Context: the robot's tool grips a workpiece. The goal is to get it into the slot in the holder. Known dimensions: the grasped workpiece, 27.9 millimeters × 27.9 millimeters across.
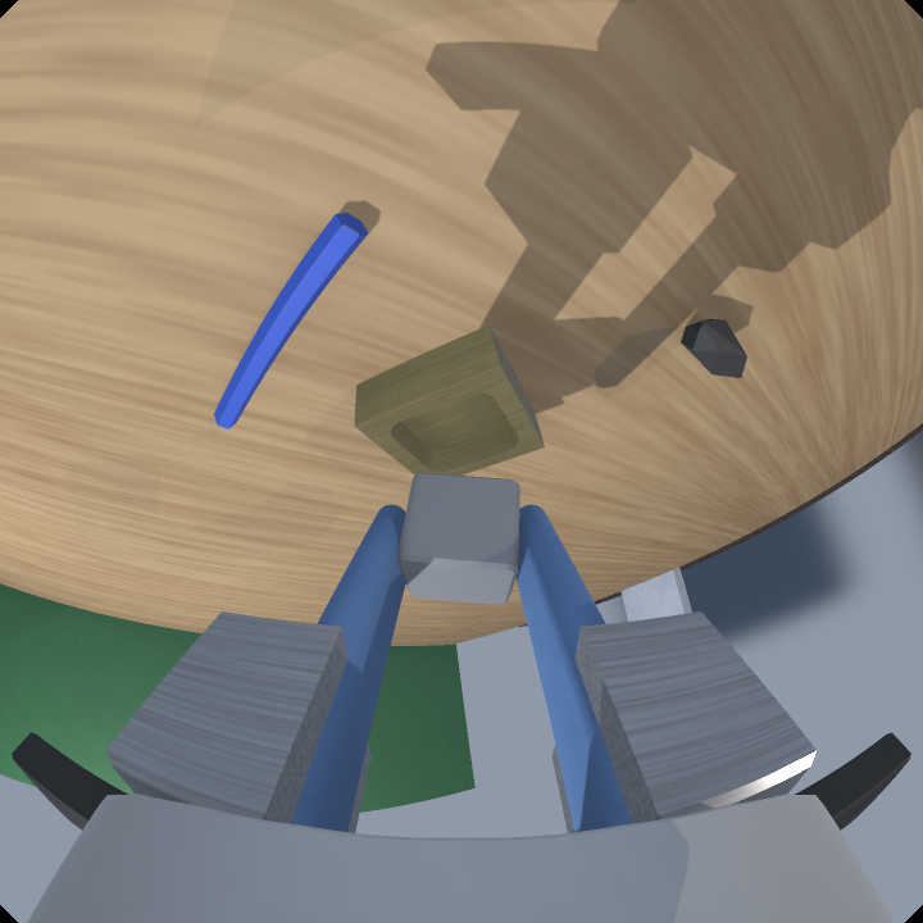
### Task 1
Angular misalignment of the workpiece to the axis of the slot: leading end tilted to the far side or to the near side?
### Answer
far side
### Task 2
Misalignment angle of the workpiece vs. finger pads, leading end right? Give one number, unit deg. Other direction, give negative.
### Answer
+5
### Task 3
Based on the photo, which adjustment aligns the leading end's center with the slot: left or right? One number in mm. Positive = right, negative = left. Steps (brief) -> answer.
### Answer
Leading end at (466, 503), slot at (457, 437)
Gap along the axis ≈ 23.9 mm
Pushed straight in, it lands at (456, 434)
Its miss has a component of 0.8 px left
Scale that way ≈ 3.19 px/mm
Offset = 0.8 / 3.19 = 0.3 mm
So: +0.3
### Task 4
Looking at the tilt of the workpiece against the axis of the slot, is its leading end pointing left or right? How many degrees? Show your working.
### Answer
Leading end at (466, 503)
20 mm back along its center line: (459, 568)
If it were straight, that would be at (475, 571)
The difference has a component of 15.9 px left
At about 3.88 px/mm, that's 15.9 / 3.88 = 4.1 mm
Its back end leans asin(4.1 / 20) = 12° that way, so its leading end points right
So: right, 12 degrees
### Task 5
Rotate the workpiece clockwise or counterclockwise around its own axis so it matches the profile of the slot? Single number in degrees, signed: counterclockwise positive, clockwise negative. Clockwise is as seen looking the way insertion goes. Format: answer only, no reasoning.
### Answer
+25
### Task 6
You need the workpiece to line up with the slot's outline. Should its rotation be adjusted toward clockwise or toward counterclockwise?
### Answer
It should be adjusted toward counterclockwise.
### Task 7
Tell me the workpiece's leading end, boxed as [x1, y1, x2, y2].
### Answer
[416, 472, 517, 528]
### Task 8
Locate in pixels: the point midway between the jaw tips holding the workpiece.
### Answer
(461, 539)
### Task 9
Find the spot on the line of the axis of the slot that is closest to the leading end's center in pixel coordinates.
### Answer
(467, 505)
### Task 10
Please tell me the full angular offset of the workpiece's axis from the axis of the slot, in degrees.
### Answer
14 degrees
